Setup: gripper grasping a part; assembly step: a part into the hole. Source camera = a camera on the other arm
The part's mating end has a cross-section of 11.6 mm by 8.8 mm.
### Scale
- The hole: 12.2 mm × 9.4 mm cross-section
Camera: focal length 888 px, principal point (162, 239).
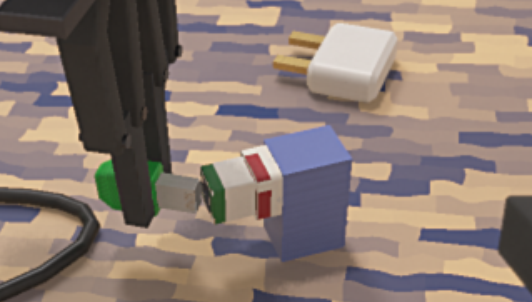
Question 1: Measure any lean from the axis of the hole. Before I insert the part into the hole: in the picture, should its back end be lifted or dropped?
Dropped
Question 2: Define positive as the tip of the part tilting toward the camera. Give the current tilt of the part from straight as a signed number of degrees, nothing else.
27
